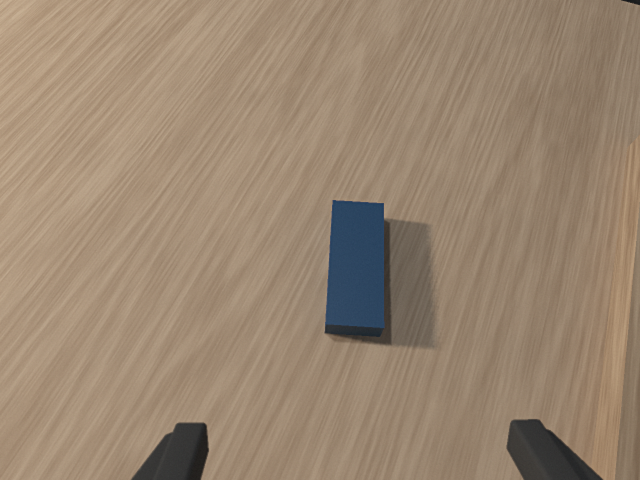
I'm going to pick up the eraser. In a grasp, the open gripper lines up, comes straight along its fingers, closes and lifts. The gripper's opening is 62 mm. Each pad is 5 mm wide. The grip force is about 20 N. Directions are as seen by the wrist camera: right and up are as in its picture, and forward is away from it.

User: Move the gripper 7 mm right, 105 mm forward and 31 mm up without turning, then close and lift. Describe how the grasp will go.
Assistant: It's held firmly, and lifts cleanly.

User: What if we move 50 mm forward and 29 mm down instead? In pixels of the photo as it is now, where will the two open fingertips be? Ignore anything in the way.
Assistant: [246, 461] and [443, 459]

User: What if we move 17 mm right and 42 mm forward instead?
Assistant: [299, 376] and [506, 375]
